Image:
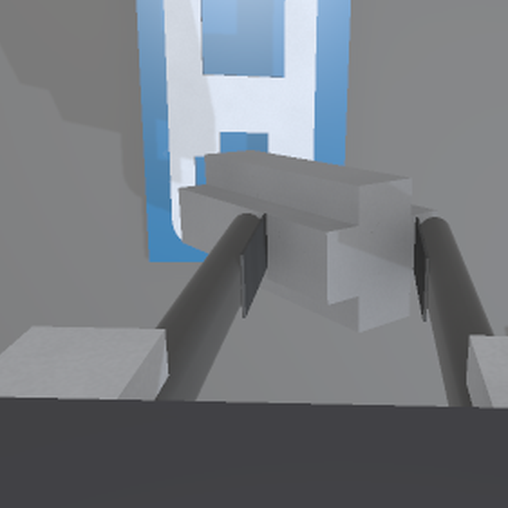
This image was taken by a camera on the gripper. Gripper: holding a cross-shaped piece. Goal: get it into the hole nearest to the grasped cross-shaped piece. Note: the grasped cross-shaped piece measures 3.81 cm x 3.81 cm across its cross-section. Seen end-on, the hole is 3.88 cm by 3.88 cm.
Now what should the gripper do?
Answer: Tilt the cross-shaped piece's back end 34° left, pivoting on its tip. Shift the cross-shaped piece 1.9 mm right and 0.5 mm up in the image. Then push it straight in.

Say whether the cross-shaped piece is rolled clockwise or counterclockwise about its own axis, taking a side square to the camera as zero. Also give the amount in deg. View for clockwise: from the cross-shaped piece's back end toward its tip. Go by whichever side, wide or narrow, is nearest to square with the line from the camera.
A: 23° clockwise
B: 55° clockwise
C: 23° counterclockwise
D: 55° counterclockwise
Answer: C
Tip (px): (231, 207)
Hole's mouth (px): (244, 180)
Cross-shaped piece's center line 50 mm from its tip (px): (319, 234)
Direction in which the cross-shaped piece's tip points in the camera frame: [-0.65, -0.19, 0.73]
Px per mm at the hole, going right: 2.5

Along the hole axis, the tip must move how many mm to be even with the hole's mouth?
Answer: Unclear from nearly end-on: roughly 19 to 48 mm. A side view would help.
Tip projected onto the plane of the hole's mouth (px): (239, 181)
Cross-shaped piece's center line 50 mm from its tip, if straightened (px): (217, 252)
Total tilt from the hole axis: 34°
